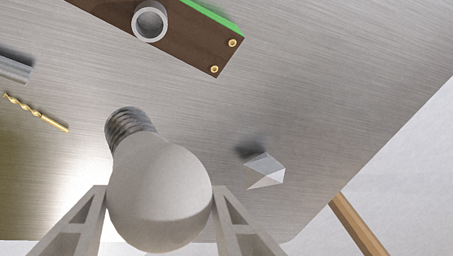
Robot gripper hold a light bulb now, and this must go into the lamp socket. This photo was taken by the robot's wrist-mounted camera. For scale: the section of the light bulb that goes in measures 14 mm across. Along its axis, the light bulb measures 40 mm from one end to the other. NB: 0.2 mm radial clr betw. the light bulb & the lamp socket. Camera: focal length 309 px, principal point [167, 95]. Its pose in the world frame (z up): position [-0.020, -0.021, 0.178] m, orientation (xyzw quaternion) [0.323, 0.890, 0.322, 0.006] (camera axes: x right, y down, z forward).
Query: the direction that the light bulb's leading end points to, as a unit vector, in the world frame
[0.21, 0.01, -0.98]

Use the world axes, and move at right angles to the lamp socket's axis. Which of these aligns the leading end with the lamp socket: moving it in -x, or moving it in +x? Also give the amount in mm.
-x, 5.6 mm

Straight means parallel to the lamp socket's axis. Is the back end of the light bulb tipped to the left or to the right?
right

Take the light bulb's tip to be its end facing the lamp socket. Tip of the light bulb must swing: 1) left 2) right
2

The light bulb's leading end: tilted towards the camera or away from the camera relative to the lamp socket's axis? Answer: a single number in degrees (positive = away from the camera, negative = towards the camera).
6

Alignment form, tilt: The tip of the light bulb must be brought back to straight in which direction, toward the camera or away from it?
The tip must be brought back 6° toward the camera.

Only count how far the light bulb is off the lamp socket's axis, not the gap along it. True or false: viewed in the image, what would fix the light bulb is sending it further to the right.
True

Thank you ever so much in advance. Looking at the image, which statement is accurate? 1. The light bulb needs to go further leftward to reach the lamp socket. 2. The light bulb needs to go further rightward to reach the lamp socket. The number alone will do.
2

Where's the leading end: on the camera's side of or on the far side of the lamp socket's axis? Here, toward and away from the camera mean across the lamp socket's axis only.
Far side

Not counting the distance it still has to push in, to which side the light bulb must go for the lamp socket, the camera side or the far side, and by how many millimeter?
To the camera side, 5.0 mm.

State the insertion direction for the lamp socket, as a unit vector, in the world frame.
[-0.09, 0.19, -0.98]
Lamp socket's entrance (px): [149, 25]
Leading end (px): [126, 125]
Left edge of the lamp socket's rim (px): [135, 22]
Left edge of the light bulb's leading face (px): [104, 126]
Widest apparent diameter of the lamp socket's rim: 28 px
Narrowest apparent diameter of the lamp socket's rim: 27 px
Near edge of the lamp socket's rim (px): [151, 11]
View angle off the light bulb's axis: 35 deg
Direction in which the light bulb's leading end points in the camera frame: [-0.36, -0.44, 0.83]
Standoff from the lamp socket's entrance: 82.2 mm
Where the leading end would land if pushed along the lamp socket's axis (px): [142, 33]
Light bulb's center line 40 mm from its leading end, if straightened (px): [104, 254]
